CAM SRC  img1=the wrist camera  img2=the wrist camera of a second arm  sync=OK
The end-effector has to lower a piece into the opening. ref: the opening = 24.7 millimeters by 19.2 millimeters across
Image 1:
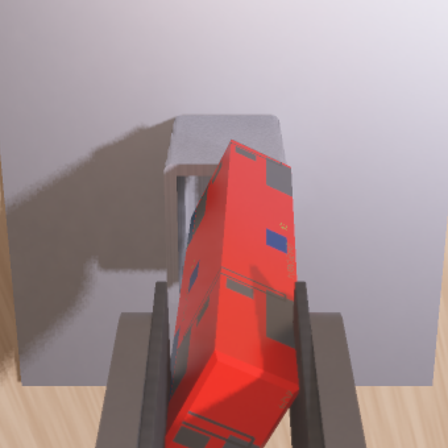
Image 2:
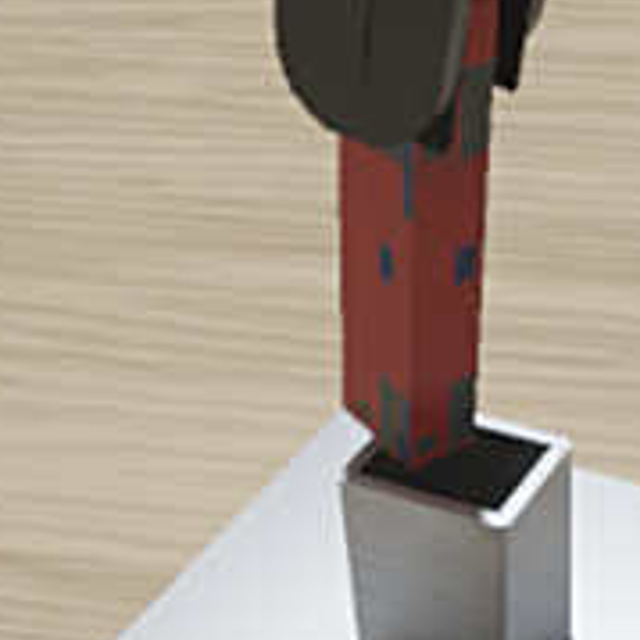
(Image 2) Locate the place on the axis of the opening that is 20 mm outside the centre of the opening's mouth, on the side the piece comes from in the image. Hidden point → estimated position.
(447, 349)
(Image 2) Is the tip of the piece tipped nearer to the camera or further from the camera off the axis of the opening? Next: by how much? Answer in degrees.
Further, 5 deg
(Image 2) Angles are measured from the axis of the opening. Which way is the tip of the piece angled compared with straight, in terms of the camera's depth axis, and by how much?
Away from the camera, 5°
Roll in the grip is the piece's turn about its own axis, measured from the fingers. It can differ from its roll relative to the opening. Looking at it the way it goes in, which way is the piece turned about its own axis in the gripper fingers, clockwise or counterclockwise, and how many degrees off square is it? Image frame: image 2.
26° clockwise
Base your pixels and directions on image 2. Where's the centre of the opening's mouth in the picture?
(455, 458)
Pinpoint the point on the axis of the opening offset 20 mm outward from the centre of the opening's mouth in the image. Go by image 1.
(225, 274)
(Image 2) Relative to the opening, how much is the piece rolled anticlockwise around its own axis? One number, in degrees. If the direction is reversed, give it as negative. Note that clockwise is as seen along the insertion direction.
-26
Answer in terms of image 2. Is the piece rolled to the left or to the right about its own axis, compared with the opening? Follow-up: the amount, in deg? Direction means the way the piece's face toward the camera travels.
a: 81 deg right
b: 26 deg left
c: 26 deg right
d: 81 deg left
b
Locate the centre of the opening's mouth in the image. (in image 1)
(226, 235)
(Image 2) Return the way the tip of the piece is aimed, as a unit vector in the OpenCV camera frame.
[-0.05, 0.70, 0.71]
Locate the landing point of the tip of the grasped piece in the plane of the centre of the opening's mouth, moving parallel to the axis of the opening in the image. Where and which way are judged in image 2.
(408, 434)
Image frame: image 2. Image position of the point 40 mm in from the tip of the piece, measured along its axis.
(411, 209)
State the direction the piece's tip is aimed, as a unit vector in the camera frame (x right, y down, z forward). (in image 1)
[0.03, -0.50, 0.86]
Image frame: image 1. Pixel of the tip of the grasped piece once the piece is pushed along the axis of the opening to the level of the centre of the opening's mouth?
(240, 188)
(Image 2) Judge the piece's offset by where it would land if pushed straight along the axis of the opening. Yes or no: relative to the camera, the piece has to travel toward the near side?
Yes
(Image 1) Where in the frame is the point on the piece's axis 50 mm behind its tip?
(233, 325)
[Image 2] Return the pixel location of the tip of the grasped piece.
(408, 427)
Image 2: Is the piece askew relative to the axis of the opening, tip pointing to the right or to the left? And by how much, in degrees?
Left, 5 deg
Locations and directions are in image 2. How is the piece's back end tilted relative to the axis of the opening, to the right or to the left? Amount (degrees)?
Right, 5 deg
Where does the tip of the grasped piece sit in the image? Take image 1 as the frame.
(240, 190)
